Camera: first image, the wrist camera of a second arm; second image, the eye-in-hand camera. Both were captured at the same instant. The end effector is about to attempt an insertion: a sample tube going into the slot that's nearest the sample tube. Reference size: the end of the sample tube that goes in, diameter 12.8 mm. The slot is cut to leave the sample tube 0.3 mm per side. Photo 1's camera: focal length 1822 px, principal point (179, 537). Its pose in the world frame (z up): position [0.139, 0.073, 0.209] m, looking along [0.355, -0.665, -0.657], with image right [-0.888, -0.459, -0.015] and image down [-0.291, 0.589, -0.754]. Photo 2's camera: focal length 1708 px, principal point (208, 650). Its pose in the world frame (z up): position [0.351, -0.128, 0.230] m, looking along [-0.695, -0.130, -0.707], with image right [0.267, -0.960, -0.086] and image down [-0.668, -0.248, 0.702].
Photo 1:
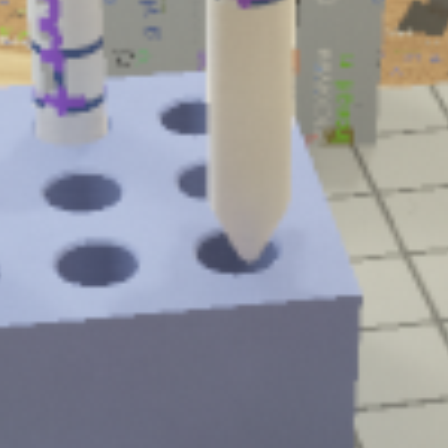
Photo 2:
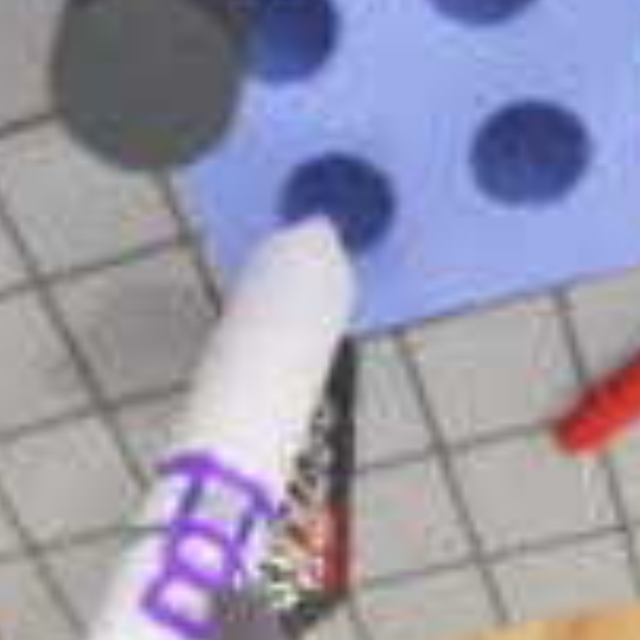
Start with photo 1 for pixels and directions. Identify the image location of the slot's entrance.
(237, 249)
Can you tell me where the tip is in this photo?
(249, 254)
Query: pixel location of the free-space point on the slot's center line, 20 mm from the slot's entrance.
(238, 139)
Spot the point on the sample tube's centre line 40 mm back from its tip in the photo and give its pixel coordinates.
(250, 46)
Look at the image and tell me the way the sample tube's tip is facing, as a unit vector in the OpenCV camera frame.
[0.03, 0.63, 0.78]
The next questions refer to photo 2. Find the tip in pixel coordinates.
(320, 228)
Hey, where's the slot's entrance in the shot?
(336, 209)
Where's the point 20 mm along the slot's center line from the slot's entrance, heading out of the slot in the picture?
(330, 304)
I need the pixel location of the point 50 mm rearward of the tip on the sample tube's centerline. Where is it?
(214, 496)
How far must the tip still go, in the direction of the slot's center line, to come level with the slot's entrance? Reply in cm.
0.04 cm
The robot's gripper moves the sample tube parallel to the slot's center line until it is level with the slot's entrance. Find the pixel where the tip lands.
(320, 226)
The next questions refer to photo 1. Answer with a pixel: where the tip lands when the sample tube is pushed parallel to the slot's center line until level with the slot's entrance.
(249, 256)
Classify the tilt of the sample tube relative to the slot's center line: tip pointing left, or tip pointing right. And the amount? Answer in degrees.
right, 0.3 degrees
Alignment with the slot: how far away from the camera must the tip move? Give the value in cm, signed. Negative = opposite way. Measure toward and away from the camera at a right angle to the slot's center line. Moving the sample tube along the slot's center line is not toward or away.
+0.21
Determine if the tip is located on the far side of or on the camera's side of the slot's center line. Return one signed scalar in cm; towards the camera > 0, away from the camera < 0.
+0.21
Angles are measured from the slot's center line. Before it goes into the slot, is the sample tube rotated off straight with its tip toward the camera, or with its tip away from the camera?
It's rotated with its tip away from the camera.
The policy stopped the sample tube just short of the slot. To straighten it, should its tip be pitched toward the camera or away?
Its tip should be pitched toward the camera.
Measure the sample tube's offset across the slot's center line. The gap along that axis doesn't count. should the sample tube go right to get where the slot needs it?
no
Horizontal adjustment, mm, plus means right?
-2.0 mm
